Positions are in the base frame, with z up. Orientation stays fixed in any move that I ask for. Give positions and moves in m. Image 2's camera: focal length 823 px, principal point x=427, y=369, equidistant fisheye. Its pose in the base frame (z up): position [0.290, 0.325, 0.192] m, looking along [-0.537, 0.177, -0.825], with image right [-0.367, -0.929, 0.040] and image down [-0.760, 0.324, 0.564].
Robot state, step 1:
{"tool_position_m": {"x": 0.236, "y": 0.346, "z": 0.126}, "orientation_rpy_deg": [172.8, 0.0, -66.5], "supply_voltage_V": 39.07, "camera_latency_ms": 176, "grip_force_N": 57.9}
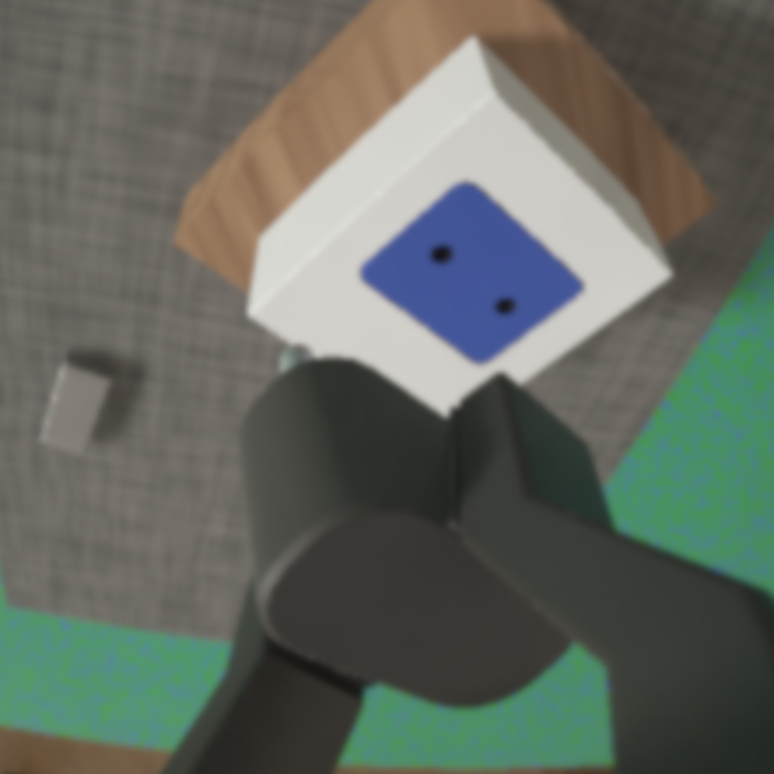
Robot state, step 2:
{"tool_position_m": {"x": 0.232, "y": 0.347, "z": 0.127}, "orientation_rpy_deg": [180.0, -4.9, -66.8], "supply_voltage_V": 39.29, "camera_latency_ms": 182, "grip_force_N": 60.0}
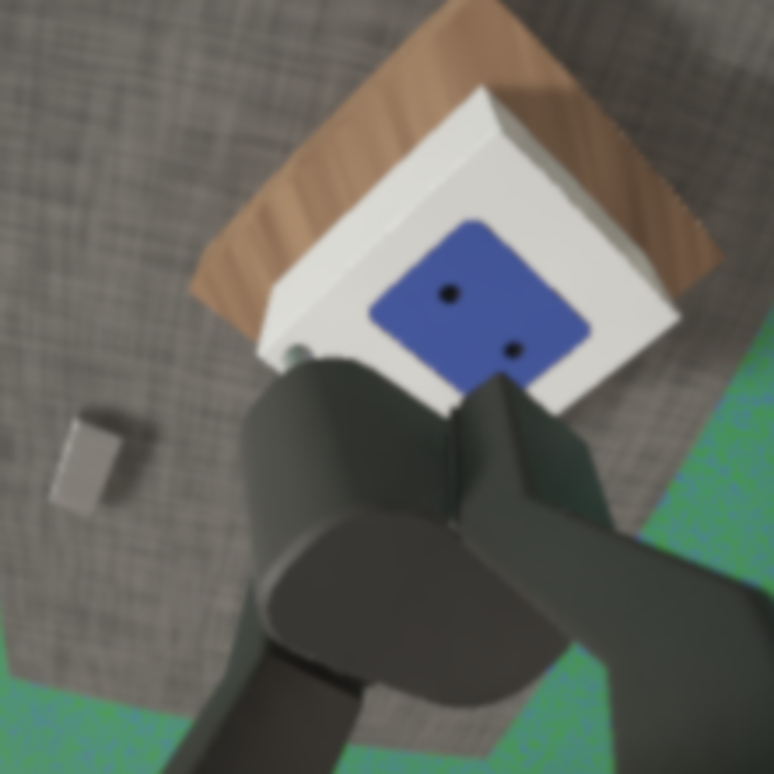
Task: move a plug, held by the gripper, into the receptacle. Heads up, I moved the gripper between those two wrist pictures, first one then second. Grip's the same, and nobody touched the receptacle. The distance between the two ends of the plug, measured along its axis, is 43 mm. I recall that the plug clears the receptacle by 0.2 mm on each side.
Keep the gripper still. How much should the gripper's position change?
{"x": 0.000, "y": 0.000, "z": 0.000}

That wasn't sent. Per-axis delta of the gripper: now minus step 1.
{"x": -0.004, "y": 0.001, "z": 0.001}
